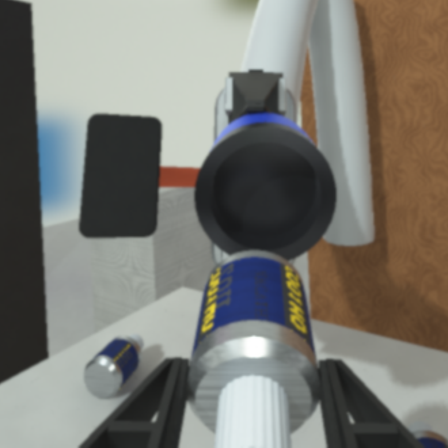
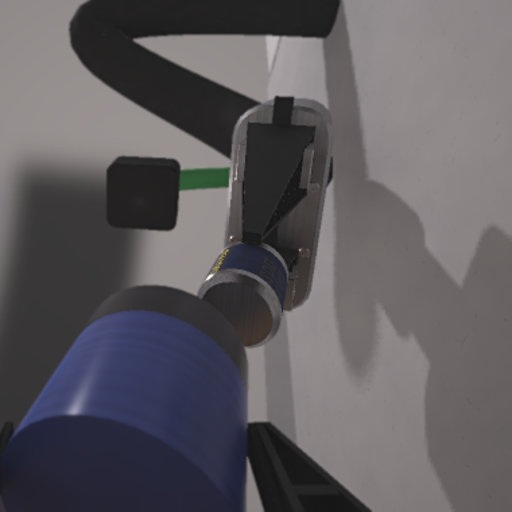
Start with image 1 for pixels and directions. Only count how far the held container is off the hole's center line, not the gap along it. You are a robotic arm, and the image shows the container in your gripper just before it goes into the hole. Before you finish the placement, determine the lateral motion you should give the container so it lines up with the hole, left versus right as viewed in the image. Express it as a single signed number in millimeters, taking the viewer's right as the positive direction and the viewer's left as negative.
+3.8 mm
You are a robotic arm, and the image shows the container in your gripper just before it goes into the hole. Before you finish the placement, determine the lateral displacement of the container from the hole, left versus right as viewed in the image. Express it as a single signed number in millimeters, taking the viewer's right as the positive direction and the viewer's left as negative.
-3.8 mm
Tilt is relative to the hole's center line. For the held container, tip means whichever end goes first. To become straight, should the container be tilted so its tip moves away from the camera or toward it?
It should be tilted so its tip moves away from the camera.
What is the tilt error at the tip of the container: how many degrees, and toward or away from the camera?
9° toward the camera
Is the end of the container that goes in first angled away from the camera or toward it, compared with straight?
toward
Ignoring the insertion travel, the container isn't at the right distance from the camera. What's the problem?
It's too far from the camera.
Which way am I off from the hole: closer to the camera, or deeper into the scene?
Deeper into the scene.
